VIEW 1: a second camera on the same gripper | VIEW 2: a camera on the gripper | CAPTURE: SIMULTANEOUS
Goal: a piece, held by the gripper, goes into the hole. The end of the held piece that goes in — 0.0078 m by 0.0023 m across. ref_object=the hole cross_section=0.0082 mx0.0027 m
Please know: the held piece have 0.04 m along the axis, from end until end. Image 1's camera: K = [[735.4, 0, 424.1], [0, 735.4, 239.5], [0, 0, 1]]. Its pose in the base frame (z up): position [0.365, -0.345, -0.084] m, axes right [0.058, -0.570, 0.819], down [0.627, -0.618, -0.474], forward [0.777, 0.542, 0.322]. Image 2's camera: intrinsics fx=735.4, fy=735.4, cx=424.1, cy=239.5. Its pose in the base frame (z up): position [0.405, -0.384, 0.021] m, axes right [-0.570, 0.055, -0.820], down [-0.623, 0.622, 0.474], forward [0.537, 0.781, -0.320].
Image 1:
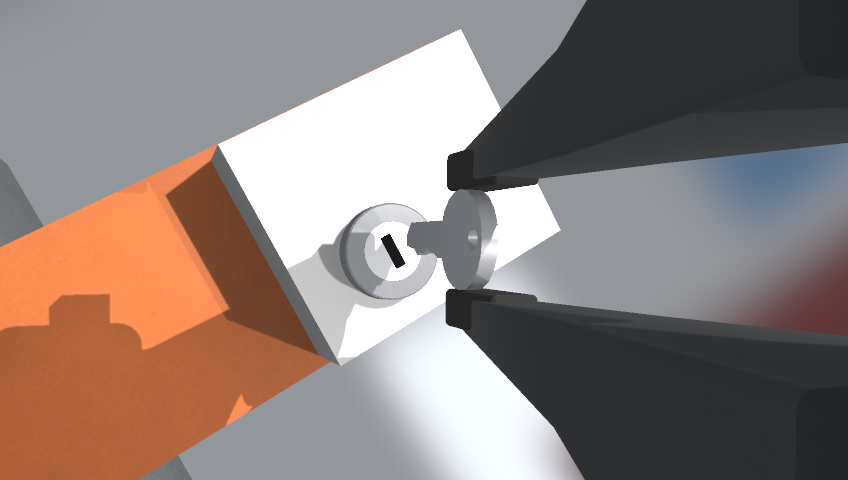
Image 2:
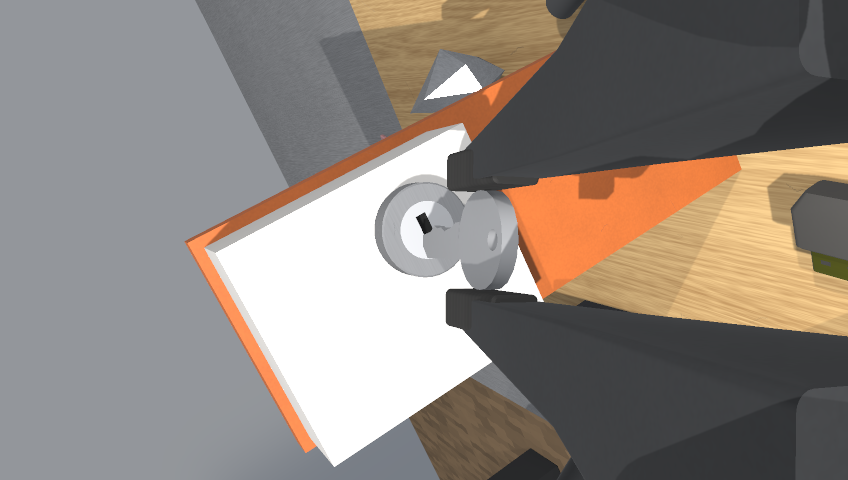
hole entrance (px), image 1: (393, 251)
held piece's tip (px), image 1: (411, 240)
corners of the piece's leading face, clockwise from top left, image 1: (406, 235), (416, 235), (415, 245), (406, 245)
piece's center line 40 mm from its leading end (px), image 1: (489, 239)
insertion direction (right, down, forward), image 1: [-0.34, 0.05, 0.94]
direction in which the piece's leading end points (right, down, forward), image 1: [-0.36, 0.00, 0.93]
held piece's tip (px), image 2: (427, 240)
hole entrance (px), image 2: (427, 229)
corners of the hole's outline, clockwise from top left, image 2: (415, 217), (424, 212), (439, 242), (430, 247)
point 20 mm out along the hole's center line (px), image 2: (463, 232)
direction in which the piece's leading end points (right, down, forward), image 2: [-0.36, 0.00, 0.93]
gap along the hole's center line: 5.9 mm
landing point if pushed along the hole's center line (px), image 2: (417, 239)
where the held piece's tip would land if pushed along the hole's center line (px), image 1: (403, 241)
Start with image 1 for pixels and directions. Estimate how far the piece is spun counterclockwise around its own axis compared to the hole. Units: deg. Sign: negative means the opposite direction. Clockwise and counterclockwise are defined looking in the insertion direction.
-29
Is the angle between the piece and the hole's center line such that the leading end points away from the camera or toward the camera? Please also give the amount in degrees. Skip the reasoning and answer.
toward, 1°
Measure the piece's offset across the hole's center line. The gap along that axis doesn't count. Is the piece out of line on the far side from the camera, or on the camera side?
On the far side from the camera, 2.7 mm.
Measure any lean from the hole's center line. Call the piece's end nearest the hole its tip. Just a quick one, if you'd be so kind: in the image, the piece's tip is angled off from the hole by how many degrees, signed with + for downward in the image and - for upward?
-3°
